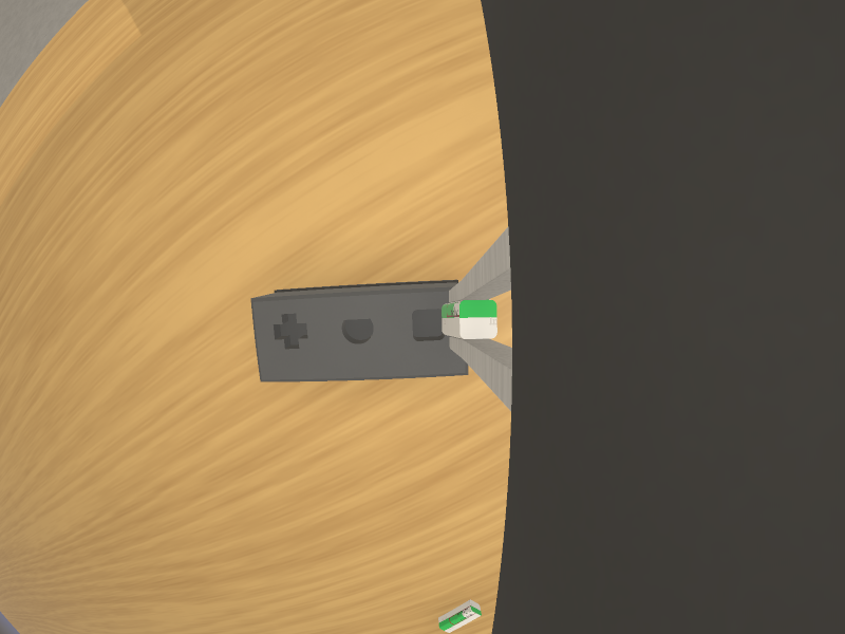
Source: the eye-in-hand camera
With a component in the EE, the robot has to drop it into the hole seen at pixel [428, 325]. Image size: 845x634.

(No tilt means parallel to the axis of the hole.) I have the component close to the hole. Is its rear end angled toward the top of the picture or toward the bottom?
Top
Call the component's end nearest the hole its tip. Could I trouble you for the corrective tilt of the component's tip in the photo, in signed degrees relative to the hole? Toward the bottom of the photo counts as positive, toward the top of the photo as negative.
-8°
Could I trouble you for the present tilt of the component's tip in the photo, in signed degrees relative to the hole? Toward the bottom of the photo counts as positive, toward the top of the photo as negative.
+8°
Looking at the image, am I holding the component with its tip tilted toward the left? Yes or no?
Yes
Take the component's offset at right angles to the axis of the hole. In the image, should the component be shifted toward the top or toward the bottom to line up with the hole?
Toward the bottom
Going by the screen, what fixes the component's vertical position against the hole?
Bring it lower
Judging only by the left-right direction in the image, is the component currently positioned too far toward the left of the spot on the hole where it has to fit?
No
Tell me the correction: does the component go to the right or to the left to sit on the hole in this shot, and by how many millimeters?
To the left, 13 millimeters
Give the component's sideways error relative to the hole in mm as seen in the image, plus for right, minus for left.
+13 mm
